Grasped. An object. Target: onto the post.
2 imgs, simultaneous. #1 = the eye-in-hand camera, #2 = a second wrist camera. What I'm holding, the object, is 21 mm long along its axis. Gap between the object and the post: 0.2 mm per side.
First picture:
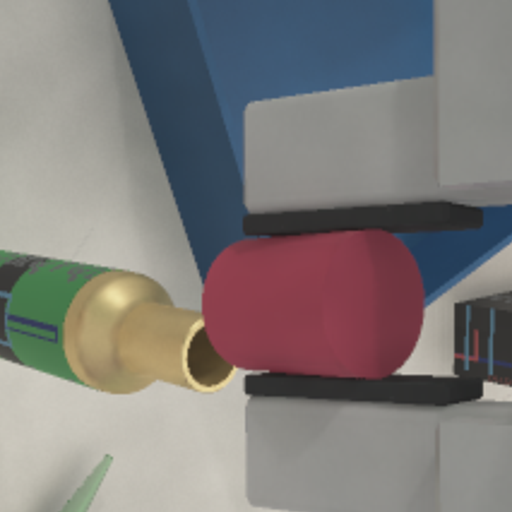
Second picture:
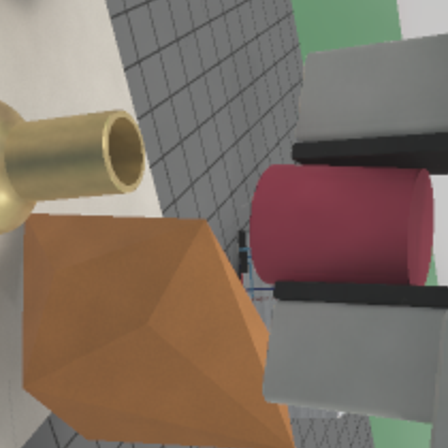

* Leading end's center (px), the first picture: x=252, y=304
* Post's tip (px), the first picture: x=212, y=354
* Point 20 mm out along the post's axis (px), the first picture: x=307, y=377
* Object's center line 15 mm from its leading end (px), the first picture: x=336, y=304
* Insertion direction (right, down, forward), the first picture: [-0.64, -0.13, 0.76]
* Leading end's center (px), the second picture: x=271, y=224
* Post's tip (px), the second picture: x=126, y=151
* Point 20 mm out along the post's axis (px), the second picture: x=259, y=136
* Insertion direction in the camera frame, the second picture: [-0.93, 0.06, 0.35]
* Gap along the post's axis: 18.3 mm
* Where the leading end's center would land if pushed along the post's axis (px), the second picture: x=154, y=232
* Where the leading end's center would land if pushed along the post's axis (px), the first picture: x=166, y=289
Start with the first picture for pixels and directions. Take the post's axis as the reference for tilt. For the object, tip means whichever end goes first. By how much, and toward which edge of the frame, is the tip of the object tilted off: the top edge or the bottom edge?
7° toward the bottom edge
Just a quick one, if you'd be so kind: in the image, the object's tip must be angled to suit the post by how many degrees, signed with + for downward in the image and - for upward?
-7°
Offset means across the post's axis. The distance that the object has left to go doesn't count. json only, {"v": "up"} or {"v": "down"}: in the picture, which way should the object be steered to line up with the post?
{"v": "down"}
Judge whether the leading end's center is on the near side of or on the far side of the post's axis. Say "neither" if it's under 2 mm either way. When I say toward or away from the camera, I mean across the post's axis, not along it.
Near side
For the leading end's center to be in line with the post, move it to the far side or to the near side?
Far side
